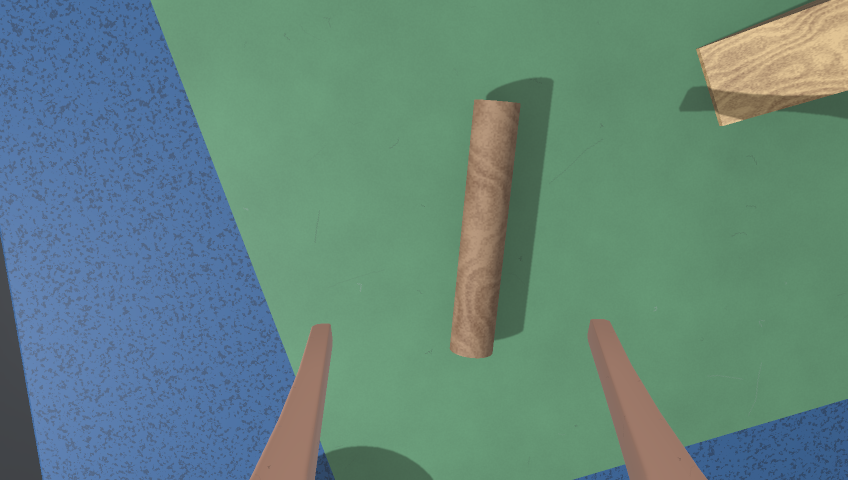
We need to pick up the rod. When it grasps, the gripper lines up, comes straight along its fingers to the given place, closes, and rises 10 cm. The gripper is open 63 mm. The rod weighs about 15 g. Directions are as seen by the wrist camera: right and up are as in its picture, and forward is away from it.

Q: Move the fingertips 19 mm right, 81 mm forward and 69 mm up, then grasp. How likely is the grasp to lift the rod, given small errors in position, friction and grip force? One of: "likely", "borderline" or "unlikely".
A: unlikely

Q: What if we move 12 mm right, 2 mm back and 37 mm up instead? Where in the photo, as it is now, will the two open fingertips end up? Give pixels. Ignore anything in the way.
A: (378, 180) and (639, 176)

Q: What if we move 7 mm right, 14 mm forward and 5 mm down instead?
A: (364, 344) and (600, 340)

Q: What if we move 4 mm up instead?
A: (331, 317) and (588, 313)

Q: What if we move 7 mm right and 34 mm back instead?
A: (341, 358) and (670, 352)

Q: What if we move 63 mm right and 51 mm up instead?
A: (591, 122) and (847, 118)

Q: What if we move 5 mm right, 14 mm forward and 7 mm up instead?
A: (357, 299) and (593, 295)
